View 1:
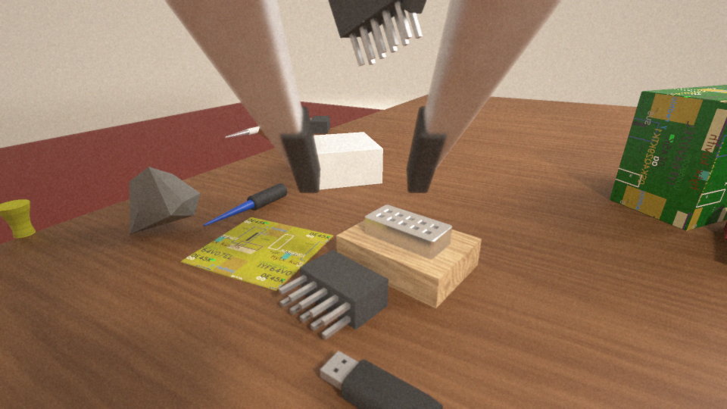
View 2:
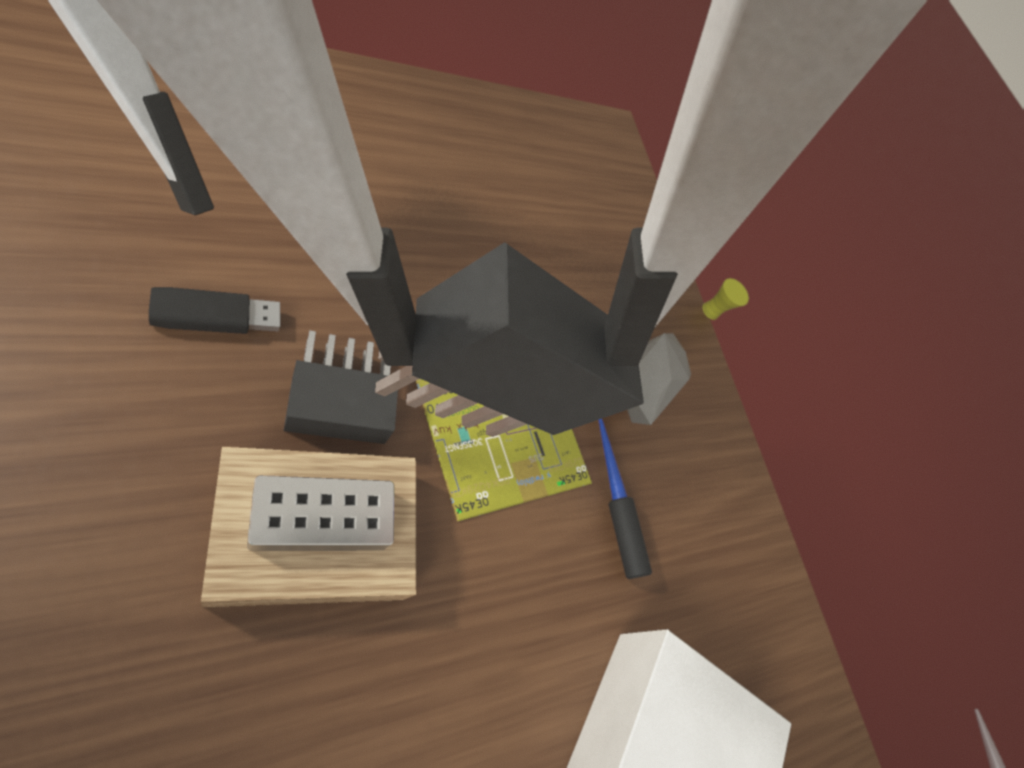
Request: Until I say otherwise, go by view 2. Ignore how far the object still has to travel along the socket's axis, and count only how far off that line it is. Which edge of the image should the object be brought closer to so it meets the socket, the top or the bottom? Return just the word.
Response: bottom
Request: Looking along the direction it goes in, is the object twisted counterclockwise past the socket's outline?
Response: No.
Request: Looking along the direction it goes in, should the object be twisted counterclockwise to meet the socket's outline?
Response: Yes.
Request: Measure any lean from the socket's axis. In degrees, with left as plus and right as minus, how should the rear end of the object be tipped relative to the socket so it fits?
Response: +24°
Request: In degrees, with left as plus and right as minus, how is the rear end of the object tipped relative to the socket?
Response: -24°
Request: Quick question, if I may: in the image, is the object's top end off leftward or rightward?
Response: It is off 24° rightward.
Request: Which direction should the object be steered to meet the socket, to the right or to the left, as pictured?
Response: It should be steered to the left.
